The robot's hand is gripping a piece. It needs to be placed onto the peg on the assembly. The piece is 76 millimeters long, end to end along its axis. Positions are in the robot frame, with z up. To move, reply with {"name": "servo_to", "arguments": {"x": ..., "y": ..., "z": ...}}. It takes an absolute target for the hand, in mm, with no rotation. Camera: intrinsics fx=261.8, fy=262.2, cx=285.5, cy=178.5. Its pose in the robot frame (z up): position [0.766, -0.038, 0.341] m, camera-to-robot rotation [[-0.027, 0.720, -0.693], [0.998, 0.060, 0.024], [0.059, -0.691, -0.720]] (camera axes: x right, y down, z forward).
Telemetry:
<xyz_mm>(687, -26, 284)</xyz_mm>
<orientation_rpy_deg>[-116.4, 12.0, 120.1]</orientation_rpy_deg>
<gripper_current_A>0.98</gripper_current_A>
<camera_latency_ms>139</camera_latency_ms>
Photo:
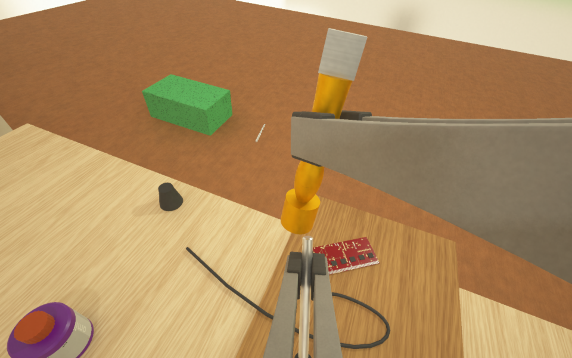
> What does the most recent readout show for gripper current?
0.98 A
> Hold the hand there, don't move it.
{"name": "servo_to", "arguments": {"x": 687, "y": -26, "z": 284}}
